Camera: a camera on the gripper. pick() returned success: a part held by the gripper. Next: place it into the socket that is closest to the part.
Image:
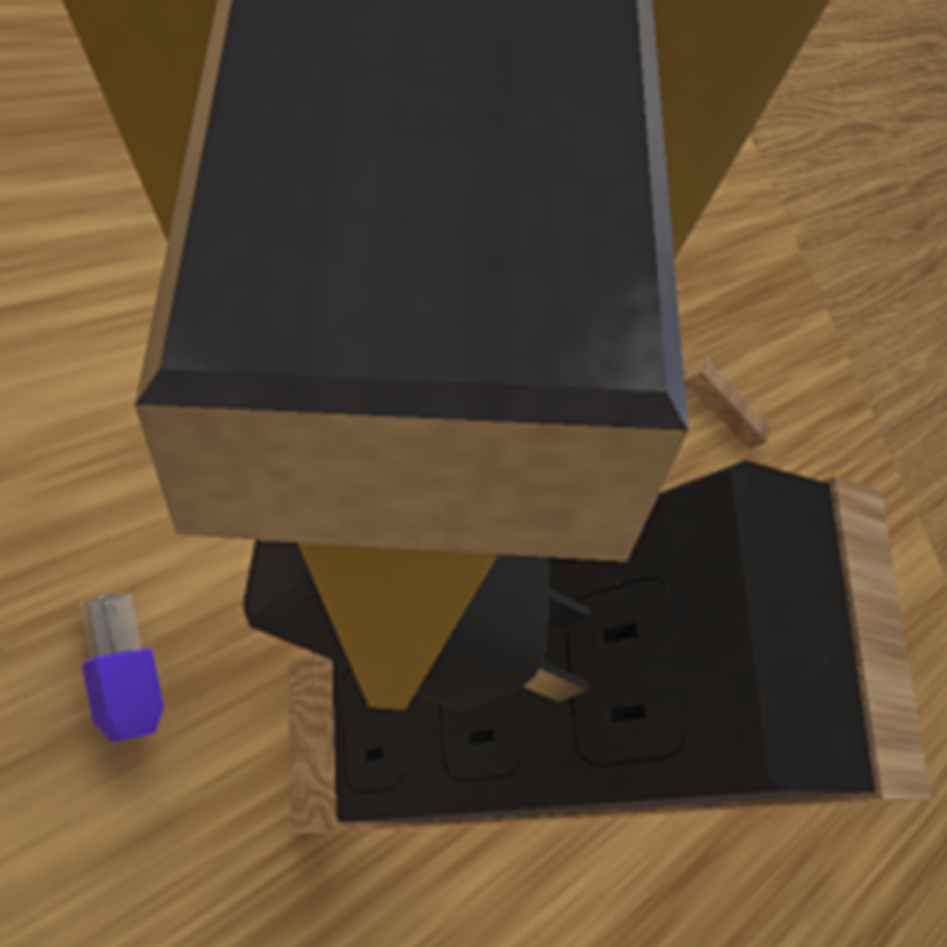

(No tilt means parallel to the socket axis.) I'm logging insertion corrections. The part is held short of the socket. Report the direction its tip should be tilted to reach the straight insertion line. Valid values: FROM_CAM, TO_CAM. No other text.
FROM_CAM
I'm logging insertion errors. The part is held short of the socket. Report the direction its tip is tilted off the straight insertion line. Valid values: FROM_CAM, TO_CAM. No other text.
TO_CAM
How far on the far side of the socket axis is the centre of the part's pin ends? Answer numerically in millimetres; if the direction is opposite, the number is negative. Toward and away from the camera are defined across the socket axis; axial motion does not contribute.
3.3
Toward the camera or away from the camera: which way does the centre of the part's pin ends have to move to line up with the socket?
Toward
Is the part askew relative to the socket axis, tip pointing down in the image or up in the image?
Down
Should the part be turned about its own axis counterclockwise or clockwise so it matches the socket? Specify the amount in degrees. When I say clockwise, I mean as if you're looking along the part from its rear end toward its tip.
Clockwise, 7°
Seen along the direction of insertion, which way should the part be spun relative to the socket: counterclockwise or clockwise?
It should be spun clockwise.
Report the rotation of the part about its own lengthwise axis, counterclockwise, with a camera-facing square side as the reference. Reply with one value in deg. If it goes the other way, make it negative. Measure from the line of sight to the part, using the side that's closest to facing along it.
35
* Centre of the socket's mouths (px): (621, 673)
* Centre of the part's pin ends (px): (576, 655)
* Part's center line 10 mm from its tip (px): (528, 633)
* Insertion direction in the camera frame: [0.85, 0.10, 0.51]
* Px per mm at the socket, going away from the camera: 4.9
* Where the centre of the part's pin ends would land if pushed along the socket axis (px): (607, 658)
